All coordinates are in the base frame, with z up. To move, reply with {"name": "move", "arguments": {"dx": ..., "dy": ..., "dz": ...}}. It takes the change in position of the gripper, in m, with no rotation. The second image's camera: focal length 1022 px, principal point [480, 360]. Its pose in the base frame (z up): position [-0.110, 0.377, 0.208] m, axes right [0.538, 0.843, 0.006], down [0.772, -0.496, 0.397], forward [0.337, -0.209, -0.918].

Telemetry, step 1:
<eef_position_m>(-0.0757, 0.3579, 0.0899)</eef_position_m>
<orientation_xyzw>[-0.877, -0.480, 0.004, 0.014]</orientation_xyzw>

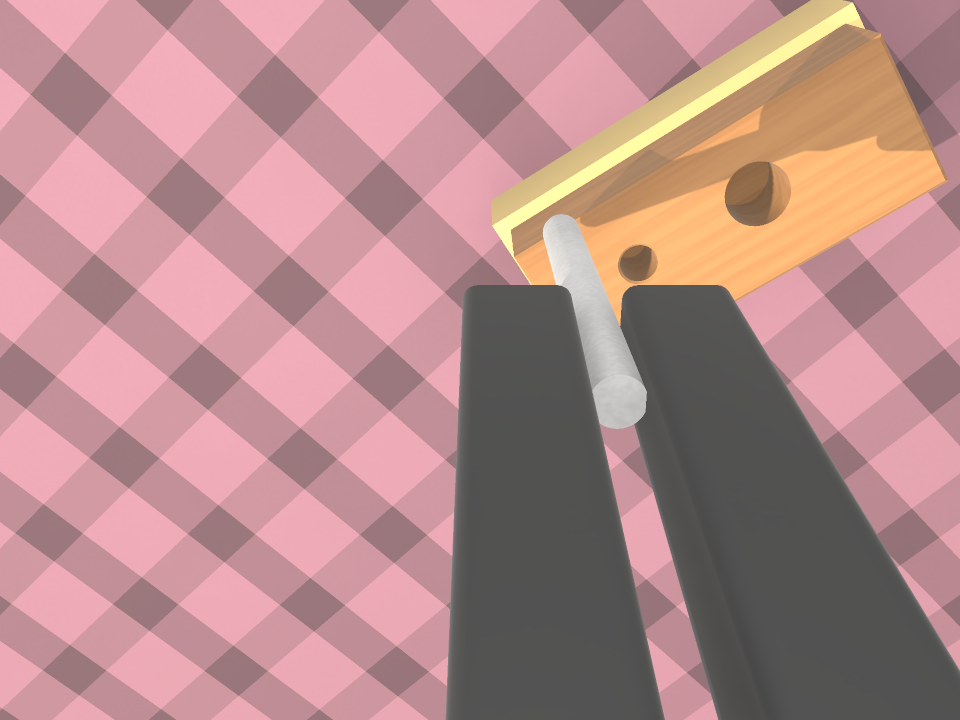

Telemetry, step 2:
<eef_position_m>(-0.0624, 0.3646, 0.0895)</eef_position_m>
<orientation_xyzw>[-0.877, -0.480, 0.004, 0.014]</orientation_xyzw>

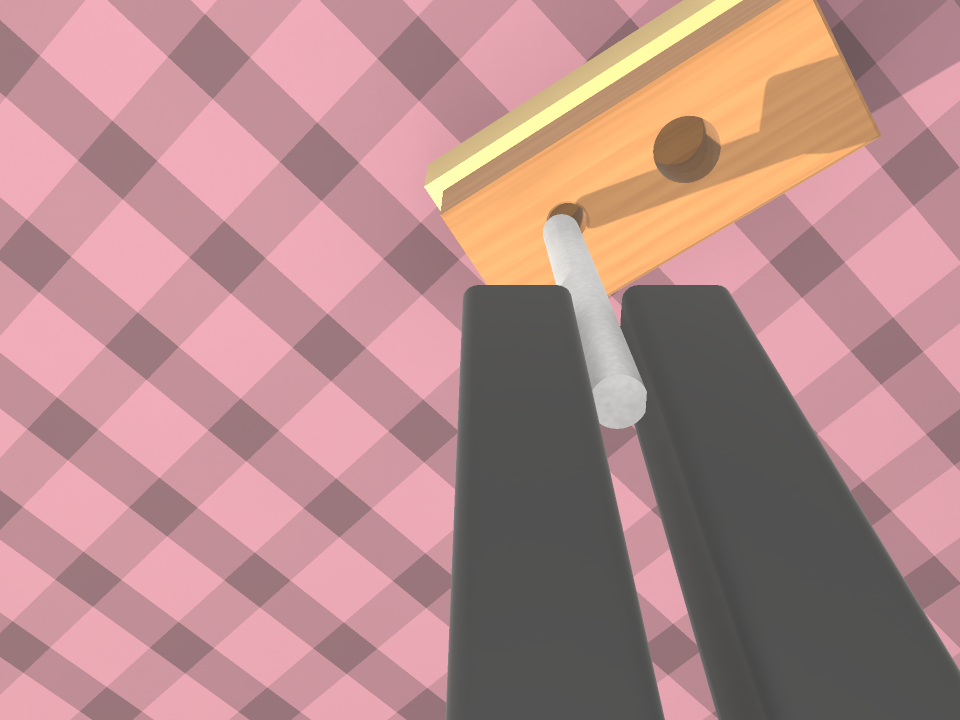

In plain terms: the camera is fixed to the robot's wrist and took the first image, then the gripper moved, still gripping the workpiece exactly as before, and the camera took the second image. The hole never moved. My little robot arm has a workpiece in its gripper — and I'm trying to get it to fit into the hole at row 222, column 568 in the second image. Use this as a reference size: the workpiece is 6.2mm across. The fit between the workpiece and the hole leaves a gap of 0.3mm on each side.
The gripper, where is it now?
(-0.0624, 0.3646, 0.0895)
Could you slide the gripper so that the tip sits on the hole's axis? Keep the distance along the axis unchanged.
{"name": "move", "arguments": {"dx": 0.0010, "dy": 0.0014, "dz": 0.0000}}
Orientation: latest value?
[-0.877, -0.480, 0.004, 0.014]
